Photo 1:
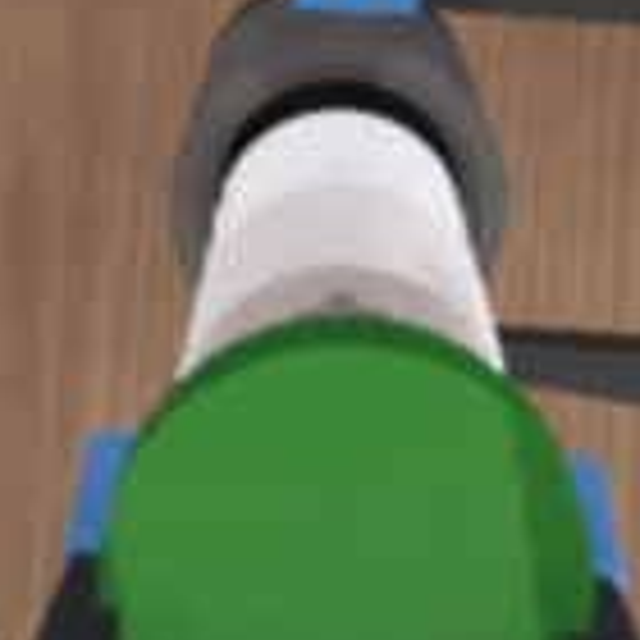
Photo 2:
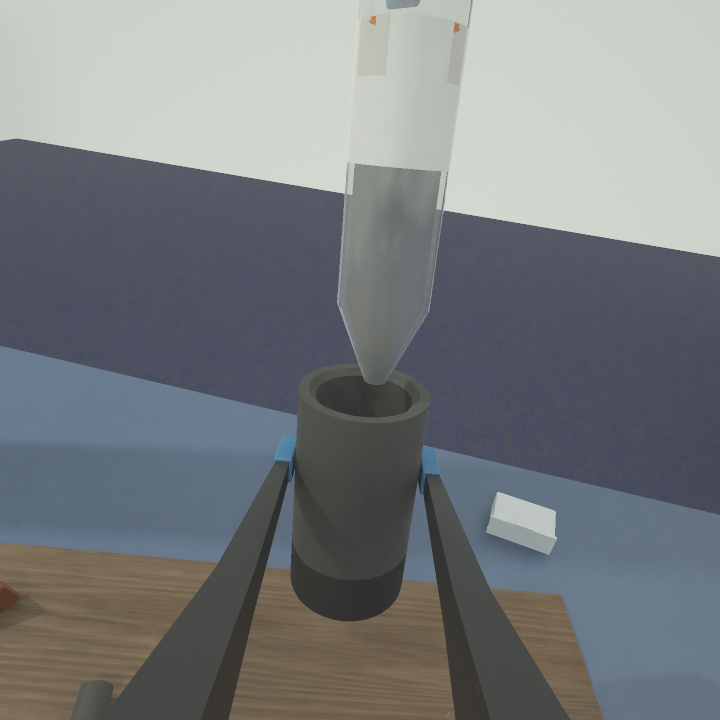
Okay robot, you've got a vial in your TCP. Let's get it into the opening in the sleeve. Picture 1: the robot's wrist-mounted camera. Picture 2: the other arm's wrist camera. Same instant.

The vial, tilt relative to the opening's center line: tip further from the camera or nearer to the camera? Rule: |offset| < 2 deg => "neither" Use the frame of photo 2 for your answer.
neither
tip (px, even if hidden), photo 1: [338, 187]
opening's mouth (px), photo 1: [338, 205]
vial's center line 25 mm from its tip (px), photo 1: [339, 238]
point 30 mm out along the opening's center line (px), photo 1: [339, 270]
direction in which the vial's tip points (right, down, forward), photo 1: [0.01, -0.14, 0.99]
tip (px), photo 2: [375, 380]
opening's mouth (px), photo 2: [364, 389]
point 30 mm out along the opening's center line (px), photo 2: [374, 290]
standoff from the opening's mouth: 3.3 mm
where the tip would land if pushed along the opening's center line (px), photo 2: [373, 390]
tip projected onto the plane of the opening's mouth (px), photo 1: [338, 181]
